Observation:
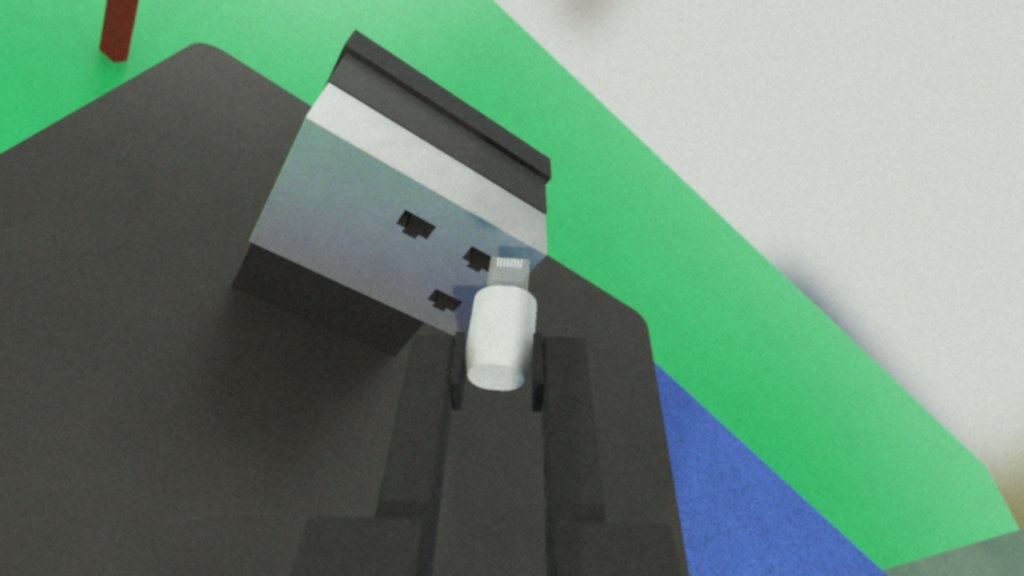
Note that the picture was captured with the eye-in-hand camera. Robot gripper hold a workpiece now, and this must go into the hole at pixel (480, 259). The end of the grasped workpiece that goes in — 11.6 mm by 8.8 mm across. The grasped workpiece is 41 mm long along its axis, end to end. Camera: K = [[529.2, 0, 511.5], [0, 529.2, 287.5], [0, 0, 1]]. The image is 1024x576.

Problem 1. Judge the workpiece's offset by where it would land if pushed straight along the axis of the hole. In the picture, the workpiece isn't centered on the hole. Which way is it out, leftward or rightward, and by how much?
Rightward, 9.8 mm
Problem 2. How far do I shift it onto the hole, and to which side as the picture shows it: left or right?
9.8 mm to the left
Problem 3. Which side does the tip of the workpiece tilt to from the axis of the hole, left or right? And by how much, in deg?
4° right
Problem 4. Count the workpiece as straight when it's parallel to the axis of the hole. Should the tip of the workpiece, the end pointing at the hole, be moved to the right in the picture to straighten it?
No
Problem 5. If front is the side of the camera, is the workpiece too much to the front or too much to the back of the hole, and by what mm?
Too much to the front, 17.0 mm.
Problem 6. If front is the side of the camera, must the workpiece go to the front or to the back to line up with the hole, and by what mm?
To the back, 17.0 mm.
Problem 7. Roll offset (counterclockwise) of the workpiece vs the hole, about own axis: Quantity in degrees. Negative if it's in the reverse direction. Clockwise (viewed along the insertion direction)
35
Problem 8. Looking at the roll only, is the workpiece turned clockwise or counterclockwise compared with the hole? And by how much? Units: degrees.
35° counterclockwise
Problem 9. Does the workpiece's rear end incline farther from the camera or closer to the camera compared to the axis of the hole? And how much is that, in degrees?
4° farther
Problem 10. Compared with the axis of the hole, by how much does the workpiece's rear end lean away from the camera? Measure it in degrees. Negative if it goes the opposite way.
4
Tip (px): (510, 265)
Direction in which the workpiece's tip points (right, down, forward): [0.09, -0.73, 0.68]
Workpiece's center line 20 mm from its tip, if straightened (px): (508, 312)
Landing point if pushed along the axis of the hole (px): (511, 223)
